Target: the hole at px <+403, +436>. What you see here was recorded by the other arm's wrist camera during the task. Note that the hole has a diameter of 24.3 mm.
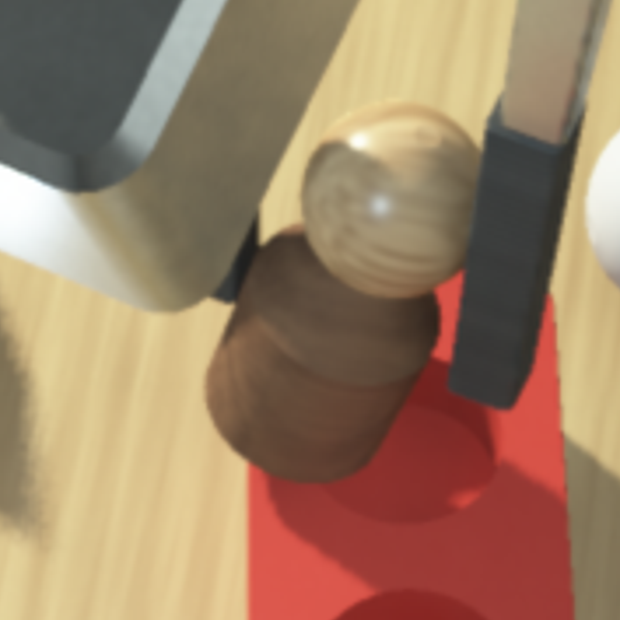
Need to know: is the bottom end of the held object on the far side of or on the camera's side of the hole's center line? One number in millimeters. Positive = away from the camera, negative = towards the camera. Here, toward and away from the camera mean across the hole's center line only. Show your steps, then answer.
Leading end at (295, 405), hole at (403, 436)
Gap along the axis ≈ 3.3 mm
Pushed straight in, it lands at (295, 420)
Its miss has a component of 14.2 px away from the camera
Scale that way ≈ 7.08 px/mm
Offset = 14.2 / 7.08 = 2.0 mm
Answer: 2.0

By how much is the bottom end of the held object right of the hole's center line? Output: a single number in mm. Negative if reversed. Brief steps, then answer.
Leading end at (295, 405), hole at (403, 436)
Gap along the axis ≈ 3.3 mm
Pushed straight in, it lands at (295, 420)
Its miss has a component of 108.0 px left
Scale that way ≈ 8.25 px/mm
Offset = 108.0 / 8.25 = 13.1 mm
Answer: -13.1

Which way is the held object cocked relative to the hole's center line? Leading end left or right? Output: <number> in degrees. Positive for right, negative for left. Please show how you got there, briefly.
Leading end at (295, 405)
30 mm back along its center line: (371, 249)
If it were straight, that would be at (291, 256)
The difference has a component of 79.9 px right
At about 9.19 px/mm, that's 79.9 / 9.19 = 8.7 mm
Its back end leans asin(8.7 / 30) = 17° that way, so its leading end points left
Answer: -17

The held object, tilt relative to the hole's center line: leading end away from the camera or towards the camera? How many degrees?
towards, 4°
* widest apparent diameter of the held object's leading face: 182 px
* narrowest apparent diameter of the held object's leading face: 141 px
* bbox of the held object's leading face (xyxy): [207, 331, 380, 482]
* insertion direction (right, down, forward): [-0.01, 0.41, 0.91]
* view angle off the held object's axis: 39°
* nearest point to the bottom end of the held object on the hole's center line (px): (404, 421)
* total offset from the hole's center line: 13.2 mm
